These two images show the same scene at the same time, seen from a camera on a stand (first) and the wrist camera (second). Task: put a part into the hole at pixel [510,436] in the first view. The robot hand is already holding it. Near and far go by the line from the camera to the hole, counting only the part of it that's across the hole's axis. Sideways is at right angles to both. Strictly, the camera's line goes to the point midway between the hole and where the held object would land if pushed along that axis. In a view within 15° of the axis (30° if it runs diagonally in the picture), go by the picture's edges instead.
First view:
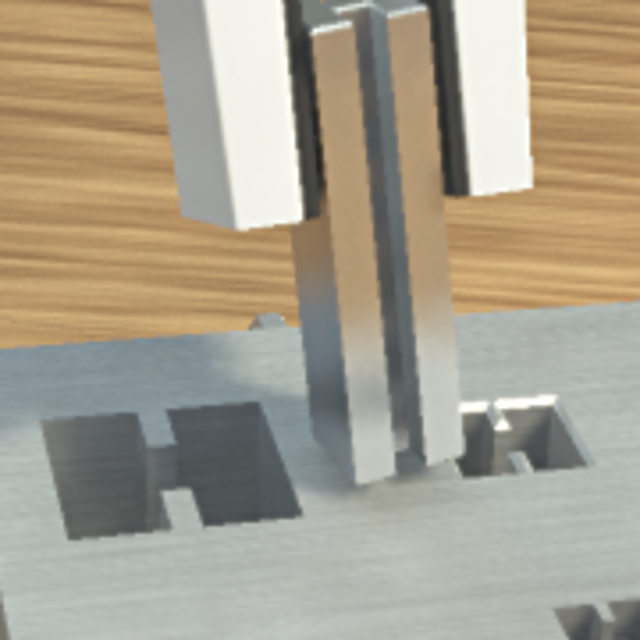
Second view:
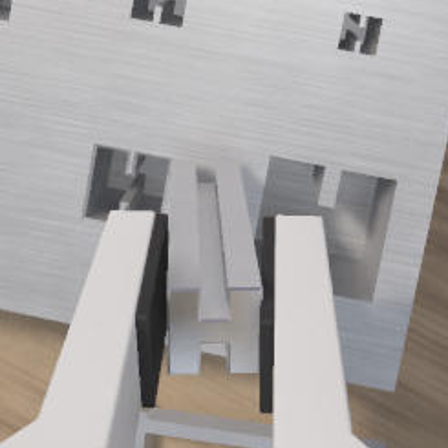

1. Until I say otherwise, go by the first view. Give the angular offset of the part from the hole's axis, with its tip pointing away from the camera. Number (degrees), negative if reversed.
-2
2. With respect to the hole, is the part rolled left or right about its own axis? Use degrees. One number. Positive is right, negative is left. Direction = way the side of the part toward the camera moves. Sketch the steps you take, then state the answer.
Across its tip, its midline runs from [334, 463] to [440, 432]
Matched to the hole, that would run from [331, 459] to [444, 436]
So it's rolled about 10° right
Answer: +10
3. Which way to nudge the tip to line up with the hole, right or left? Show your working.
Tip at [388, 448], hole at [510, 436]
Gap along the axis ≈ 2.4 mm
Pushed straight in, it lands at [387, 464]
Its miss has a component of 120.7 px left
Scale that way ≈ 8.02 px/mm
Offset = 120.7 / 8.02 = 15.0 mm
Answer: right
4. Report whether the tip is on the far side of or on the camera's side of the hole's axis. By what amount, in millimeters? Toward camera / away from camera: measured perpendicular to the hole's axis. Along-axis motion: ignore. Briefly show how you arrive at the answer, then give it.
The first view: tip at [388, 448], hole at [510, 436]
The second view: tip at [204, 191], hole at [126, 190]
Let g be the gap along the axis, d the offset away from the first view's camera, and s the offset to the right in the first view
s ≈ -15.0 mm
In the first view it looks -2.6 mm out along the axis: 0.86 g + 0.51 d + 0.01 s = -2.6
In the second view it looks -8.5 mm out along the axis: 0.31 g + 0.95 d + 0.07 s = -8.5
Solving: g = 2.2 mm, d = -8.6 mm
Answer: 8.6 mm to the camera's side
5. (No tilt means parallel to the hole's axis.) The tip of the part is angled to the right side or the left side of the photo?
It is angled to the right side.
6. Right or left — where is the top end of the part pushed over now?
It is pushed over to the left.
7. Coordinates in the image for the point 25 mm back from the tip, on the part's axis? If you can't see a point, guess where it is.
[370, 263]
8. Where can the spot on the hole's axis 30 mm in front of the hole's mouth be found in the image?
[527, 224]
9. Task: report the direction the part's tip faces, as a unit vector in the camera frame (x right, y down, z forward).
[0.04, 0.92, 0.39]
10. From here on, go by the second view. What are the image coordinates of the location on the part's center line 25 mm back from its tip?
[208, 240]
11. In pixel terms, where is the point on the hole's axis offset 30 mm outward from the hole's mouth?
[99, 234]
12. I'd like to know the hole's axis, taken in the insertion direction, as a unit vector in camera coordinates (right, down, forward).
[0.08, -0.09, 0.99]
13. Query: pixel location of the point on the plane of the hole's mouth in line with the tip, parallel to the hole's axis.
[205, 188]
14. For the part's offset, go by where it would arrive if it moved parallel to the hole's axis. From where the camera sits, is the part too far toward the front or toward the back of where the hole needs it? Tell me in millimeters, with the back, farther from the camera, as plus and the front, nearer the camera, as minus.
-7.9 mm
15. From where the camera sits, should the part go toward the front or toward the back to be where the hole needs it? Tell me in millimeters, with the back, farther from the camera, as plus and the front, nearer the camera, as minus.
+7.9 mm
